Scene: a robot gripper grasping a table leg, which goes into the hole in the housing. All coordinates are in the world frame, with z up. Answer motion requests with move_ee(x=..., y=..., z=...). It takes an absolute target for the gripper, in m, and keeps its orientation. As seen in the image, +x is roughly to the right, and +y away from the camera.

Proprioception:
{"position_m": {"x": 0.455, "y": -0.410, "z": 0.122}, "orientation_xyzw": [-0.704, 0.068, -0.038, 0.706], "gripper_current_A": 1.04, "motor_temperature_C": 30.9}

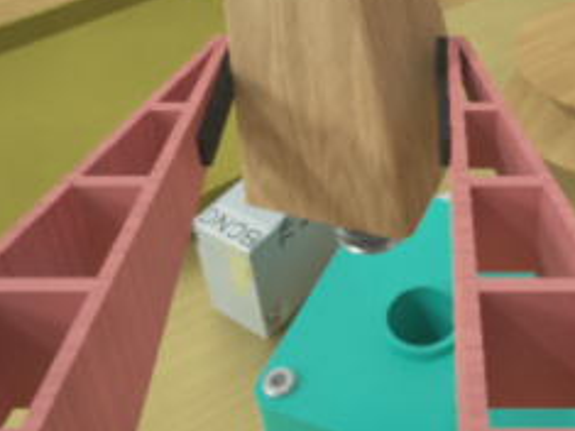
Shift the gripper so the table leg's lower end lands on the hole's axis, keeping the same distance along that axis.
move_ee(x=0.464, y=-0.406, z=0.122)

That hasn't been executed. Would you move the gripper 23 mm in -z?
move_ee(x=0.455, y=-0.410, z=0.099)
